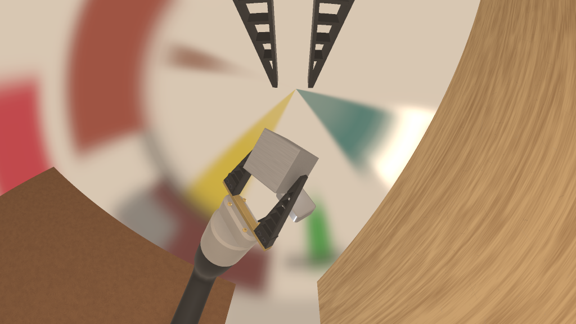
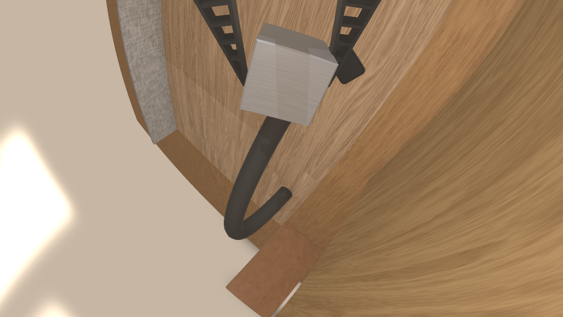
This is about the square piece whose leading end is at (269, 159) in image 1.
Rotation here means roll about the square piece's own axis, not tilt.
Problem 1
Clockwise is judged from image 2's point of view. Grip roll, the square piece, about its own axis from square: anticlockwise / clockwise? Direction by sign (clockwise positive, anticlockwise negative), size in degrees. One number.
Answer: 17
